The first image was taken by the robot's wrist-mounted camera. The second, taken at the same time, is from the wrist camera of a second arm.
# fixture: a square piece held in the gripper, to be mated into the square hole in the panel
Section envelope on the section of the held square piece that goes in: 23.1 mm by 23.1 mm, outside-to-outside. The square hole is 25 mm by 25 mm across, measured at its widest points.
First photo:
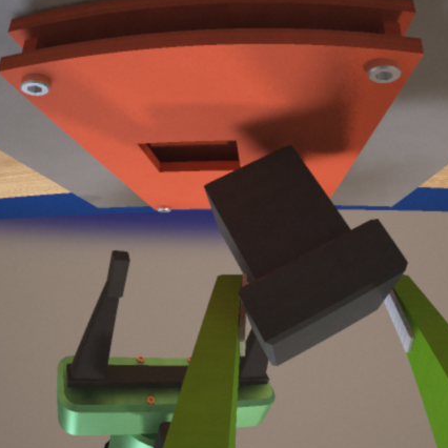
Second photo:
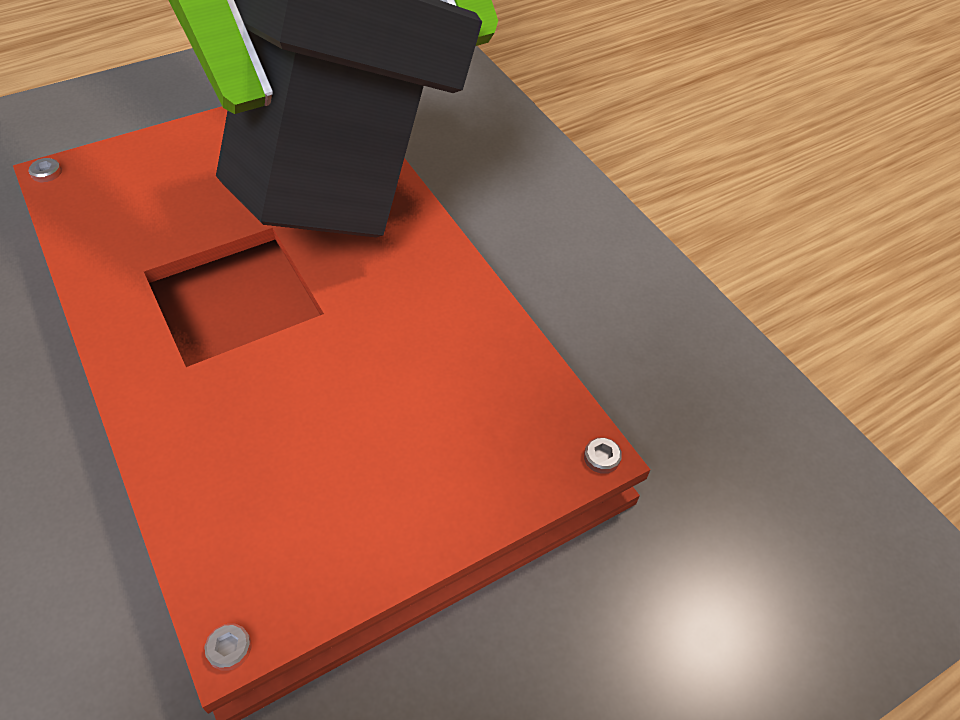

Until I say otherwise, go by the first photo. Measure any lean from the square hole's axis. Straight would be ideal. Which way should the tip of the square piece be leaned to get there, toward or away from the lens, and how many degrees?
Toward the lens, 21°

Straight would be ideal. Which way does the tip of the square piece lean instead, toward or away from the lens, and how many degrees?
Away from the lens, 21°

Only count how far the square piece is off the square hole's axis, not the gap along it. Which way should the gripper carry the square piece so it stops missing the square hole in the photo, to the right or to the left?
It should carry it to the left.

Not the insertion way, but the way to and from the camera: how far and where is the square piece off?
5.7 mm too close to the camera

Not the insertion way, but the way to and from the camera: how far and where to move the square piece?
5.7 mm farther from the camera

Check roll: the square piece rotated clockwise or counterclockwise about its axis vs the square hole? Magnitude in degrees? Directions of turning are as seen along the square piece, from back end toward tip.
0°
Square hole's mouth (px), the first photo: (193, 157)
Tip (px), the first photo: (250, 187)
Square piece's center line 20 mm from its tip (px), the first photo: (289, 250)
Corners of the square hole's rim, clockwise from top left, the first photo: (136, 143), (236, 140), (241, 170), (159, 172)
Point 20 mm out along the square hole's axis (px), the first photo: (191, 229)
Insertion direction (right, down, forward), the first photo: [0.00, -1.00, 0.08]
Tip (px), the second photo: (298, 209)
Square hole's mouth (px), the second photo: (232, 292)
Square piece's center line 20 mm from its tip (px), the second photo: (322, 99)
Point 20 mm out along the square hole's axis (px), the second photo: (206, 209)
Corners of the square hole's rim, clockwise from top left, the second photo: (143, 271), (272, 227), (324, 313), (186, 367)
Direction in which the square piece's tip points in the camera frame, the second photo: [-0.30, 0.88, 0.37]
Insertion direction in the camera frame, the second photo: [-0.04, 0.61, 0.79]
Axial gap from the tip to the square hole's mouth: 9.9 mm
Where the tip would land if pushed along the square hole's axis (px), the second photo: (305, 248)
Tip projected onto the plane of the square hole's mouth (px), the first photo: (251, 151)
